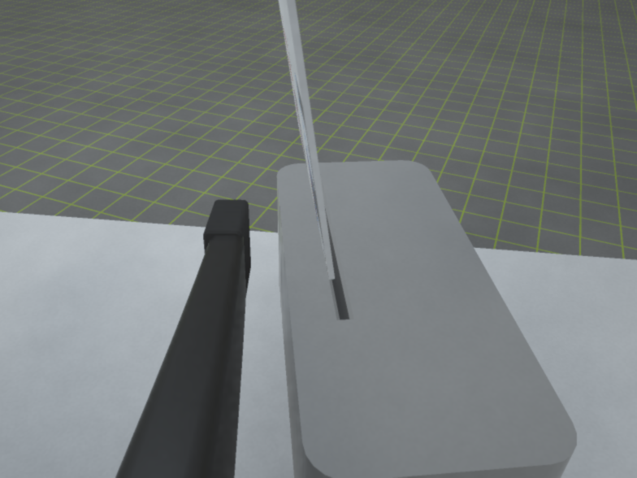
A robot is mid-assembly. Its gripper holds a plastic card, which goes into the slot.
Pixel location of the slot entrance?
(327, 233)
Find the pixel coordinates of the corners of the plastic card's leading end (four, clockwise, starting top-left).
(299, 130), (303, 129), (333, 273), (327, 274)
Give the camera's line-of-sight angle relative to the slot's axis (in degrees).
55
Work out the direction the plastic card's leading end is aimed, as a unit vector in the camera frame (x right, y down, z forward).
[0.13, 0.80, 0.59]
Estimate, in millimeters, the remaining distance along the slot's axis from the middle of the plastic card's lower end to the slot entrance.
20 mm
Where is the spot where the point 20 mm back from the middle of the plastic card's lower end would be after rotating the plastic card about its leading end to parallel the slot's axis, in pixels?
(315, 85)
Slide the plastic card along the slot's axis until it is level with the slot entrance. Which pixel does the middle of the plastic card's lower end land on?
(311, 271)
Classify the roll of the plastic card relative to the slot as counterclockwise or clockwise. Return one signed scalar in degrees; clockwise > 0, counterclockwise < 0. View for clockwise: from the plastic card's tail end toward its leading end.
0
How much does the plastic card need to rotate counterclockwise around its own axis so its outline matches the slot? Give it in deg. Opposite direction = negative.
0
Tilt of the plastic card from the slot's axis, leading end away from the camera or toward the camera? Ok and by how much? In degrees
1° away
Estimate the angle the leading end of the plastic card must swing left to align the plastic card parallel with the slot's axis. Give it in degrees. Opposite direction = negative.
9
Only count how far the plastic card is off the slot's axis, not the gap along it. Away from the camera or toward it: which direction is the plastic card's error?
Toward the camera.
